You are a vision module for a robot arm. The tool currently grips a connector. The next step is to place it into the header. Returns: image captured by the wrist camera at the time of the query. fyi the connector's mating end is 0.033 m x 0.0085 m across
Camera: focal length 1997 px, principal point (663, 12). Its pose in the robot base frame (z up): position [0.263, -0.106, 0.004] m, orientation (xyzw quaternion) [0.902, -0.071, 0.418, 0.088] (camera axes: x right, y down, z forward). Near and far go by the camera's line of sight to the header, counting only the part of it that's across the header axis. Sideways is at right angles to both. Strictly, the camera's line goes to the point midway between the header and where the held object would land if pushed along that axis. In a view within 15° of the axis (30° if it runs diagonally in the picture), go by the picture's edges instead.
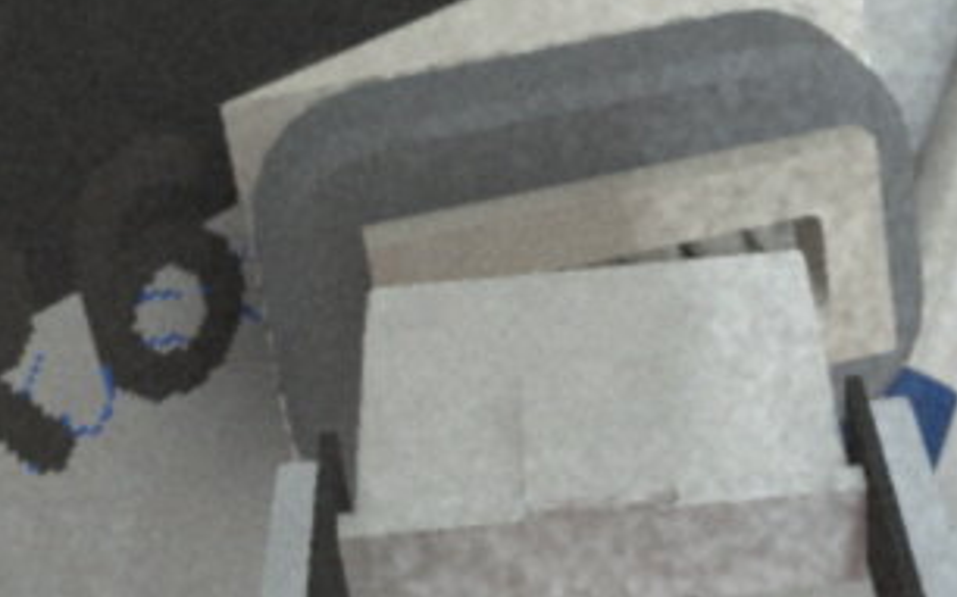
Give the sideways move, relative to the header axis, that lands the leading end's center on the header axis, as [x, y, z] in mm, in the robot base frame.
[6.8, -8.2, 4.3]

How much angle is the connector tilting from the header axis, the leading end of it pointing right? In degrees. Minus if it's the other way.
+16

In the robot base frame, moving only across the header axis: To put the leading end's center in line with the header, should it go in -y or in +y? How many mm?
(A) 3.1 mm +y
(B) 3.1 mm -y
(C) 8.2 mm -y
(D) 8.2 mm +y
C

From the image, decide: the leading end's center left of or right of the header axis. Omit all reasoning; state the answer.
Left

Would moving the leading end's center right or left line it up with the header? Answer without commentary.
Right

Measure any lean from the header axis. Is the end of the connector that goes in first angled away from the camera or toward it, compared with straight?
toward

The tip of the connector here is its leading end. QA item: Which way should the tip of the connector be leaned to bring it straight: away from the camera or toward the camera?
The tip should be leaned 13° away from the camera.

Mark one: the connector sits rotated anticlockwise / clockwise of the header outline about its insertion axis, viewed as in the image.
clockwise

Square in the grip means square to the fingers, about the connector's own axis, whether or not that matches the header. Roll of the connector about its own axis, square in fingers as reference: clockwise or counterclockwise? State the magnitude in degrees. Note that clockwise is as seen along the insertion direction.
0 degrees

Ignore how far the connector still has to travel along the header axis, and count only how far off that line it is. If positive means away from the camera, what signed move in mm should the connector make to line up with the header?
+10.7 mm

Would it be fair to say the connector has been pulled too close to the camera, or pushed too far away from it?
pulled
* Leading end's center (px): (589, 308)
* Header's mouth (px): (642, 300)
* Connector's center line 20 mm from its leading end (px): (603, 506)
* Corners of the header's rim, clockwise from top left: (443, 294), (821, 212), (831, 306), (460, 390)
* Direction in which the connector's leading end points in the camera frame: [-0.08, -0.55, 0.83]
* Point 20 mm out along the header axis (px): (702, 403)
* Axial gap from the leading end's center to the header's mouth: 17.8 mm
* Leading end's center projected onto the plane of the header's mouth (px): (547, 224)
